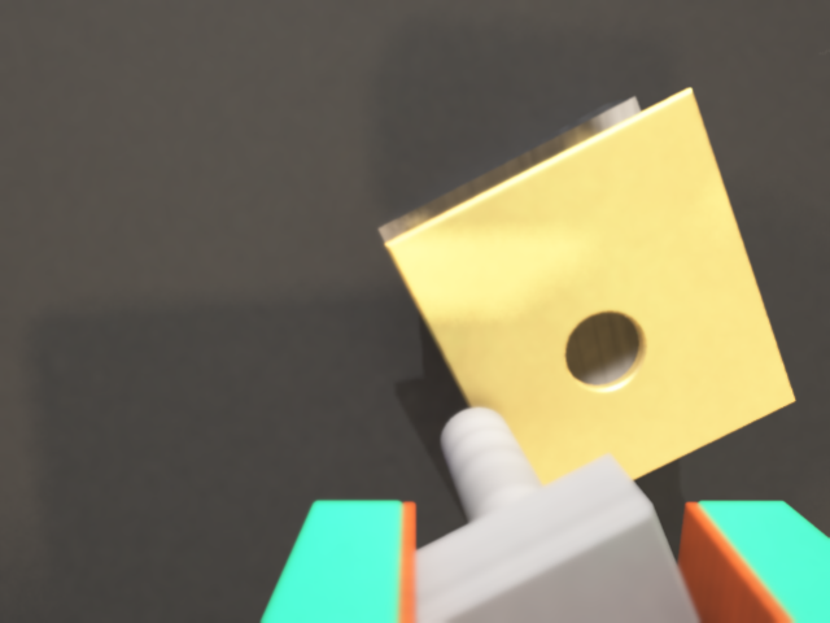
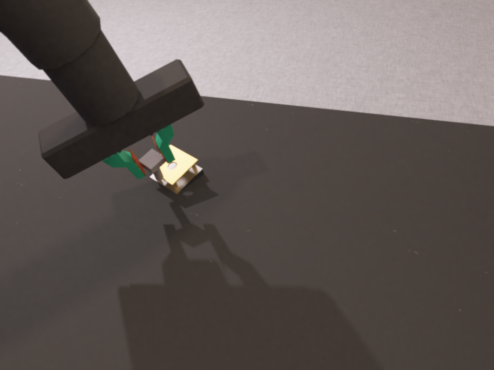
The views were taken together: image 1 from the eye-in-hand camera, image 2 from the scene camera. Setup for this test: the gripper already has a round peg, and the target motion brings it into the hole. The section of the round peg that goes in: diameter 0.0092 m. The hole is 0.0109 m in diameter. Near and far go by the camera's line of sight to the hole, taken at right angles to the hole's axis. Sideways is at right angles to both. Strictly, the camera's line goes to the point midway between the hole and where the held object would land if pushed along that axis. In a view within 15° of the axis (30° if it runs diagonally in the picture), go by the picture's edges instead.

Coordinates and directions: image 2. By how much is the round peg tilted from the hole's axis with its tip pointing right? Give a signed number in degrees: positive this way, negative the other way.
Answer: -4
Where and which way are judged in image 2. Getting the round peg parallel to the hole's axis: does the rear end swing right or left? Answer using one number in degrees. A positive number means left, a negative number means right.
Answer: 4
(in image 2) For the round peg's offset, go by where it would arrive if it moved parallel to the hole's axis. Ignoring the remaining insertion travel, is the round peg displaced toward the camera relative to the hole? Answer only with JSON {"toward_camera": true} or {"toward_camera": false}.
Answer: {"toward_camera": true}
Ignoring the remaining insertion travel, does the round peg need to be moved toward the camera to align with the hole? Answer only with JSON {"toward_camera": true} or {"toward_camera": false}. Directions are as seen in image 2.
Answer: {"toward_camera": false}
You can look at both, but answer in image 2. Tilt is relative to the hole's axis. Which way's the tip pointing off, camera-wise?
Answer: Away from the camera.
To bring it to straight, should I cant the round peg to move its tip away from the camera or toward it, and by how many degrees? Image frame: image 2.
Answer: Tip toward the camera, 5°
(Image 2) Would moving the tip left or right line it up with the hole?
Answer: Right
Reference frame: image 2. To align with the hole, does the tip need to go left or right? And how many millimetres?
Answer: Right, 19 mm
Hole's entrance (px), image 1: [605, 351]
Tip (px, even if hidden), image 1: [473, 436]
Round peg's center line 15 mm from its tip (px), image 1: [508, 509]
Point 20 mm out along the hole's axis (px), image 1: [684, 415]
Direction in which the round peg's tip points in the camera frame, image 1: [-0.16, -0.33, 0.93]
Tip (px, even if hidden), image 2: [159, 177]
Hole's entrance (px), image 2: [172, 165]
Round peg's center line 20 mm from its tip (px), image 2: [154, 166]
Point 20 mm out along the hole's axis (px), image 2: [166, 153]
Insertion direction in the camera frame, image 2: [0.20, 0.61, 0.77]
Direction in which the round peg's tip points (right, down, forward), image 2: [0.10, 0.58, 0.81]
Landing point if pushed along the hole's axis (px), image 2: [160, 178]
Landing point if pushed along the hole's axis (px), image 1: [471, 430]
